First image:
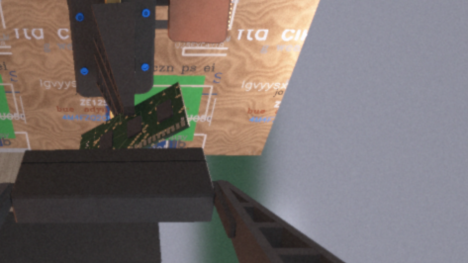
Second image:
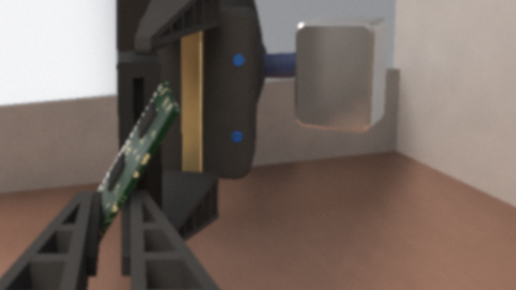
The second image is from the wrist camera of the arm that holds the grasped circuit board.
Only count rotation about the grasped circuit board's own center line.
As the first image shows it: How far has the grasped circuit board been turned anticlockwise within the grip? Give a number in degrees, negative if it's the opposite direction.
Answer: 31
